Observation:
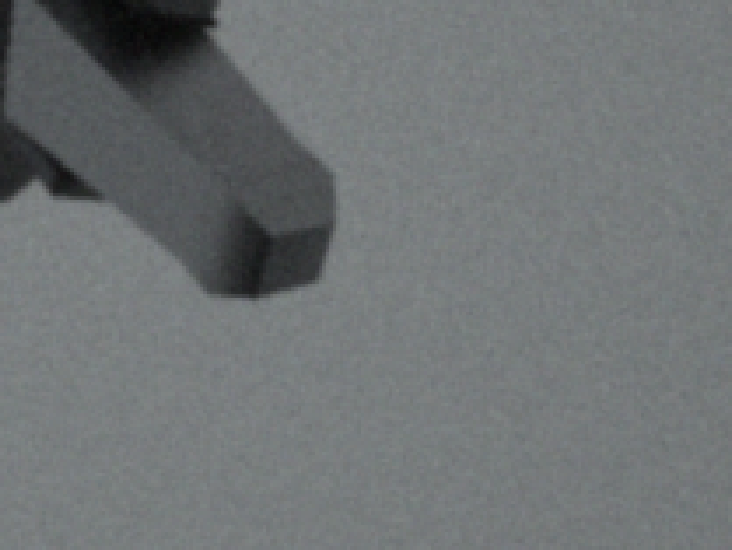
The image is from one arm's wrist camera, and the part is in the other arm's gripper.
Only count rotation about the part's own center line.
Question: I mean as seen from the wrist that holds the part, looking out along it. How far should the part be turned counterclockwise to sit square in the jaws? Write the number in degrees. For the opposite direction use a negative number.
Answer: 17
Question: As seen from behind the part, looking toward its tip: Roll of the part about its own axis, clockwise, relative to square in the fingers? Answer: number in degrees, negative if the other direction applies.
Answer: 17
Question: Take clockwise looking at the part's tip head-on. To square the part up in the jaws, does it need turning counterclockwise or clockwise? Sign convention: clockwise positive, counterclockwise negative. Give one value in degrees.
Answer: 17
